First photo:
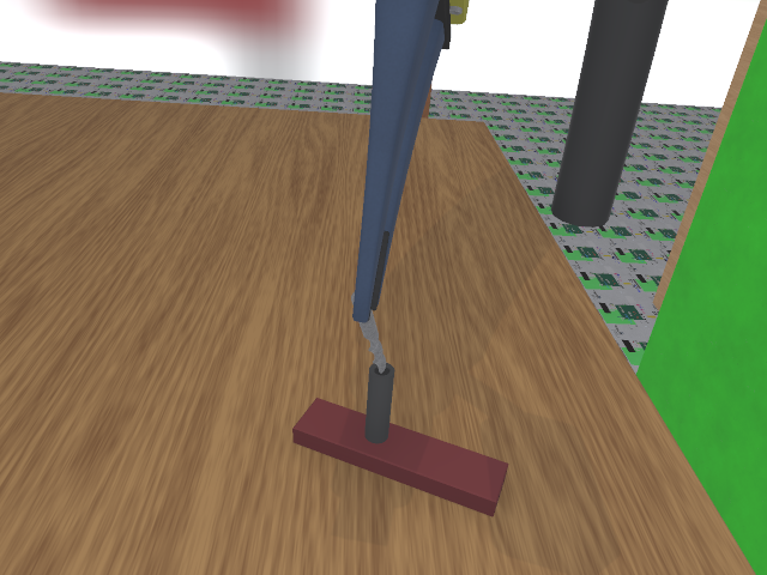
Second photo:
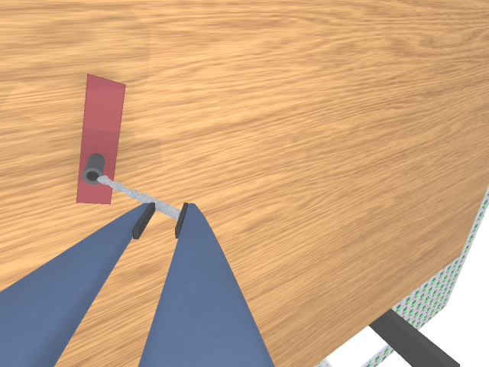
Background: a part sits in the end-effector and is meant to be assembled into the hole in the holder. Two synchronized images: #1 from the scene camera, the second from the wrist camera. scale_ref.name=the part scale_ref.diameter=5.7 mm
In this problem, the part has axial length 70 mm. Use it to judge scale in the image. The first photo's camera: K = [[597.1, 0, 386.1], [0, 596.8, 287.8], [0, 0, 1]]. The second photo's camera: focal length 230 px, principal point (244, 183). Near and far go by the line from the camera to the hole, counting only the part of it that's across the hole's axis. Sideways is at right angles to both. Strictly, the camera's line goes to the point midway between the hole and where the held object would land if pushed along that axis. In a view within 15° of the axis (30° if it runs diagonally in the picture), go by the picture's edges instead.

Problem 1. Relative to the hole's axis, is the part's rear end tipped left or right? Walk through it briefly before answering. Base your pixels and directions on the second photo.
Leading end at (101, 178)
50 mm back along its center line: (154, 203)
If it were straight, that would be at (95, 212)
The difference has a component of 57.2 px right
At about 2.13 px/mm, that's 57.2 / 2.13 = 26.9 mm
Its rear end leans asin(26.9 / 50) = 33° that way, so its leading end points left
So: right
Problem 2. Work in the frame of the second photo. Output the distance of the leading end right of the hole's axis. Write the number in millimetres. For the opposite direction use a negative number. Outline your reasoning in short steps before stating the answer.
Leading end at (101, 178), hole at (92, 176)
Gap along the axis ≈ 5.6 mm
Pushed straight in, it lands at (101, 175)
Its miss has a component of 8.5 px right
Scale that way ≈ 1.77 px/mm
Offset = 8.5 / 1.77 = 4.8 mm
So: 4.8
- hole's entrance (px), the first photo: (381, 369)
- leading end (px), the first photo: (381, 367)
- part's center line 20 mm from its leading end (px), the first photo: (376, 350)
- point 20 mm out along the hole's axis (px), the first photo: (384, 333)
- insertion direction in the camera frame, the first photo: [-0.07, 0.85, 0.52]
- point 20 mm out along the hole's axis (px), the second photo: (89, 187)
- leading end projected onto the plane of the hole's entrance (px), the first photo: (380, 377)
